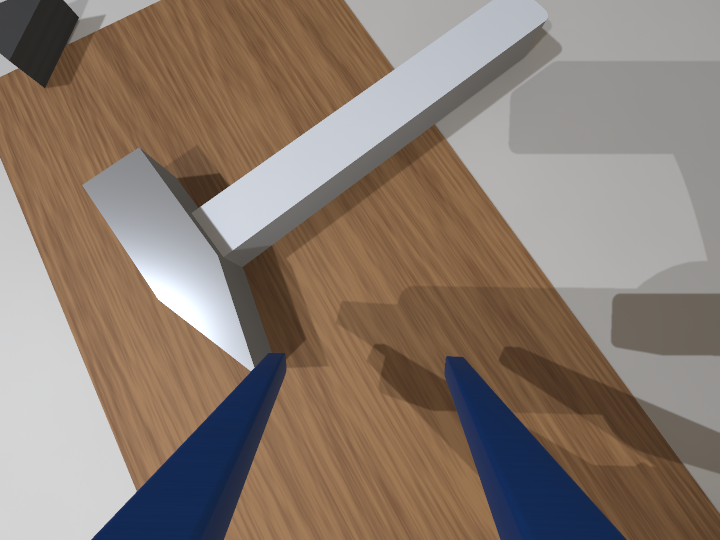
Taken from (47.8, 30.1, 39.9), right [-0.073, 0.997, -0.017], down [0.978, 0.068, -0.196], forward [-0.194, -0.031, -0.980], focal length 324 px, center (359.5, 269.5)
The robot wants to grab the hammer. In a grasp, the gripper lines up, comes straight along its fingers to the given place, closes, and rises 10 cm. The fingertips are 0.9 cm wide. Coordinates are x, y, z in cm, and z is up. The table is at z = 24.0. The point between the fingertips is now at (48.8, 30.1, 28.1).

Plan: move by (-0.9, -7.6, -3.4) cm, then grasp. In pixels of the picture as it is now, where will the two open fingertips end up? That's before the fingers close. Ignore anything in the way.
(145, 324) and (263, 326)

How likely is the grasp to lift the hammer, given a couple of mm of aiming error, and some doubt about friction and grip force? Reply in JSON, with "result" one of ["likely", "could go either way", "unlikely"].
{"result": "unlikely"}
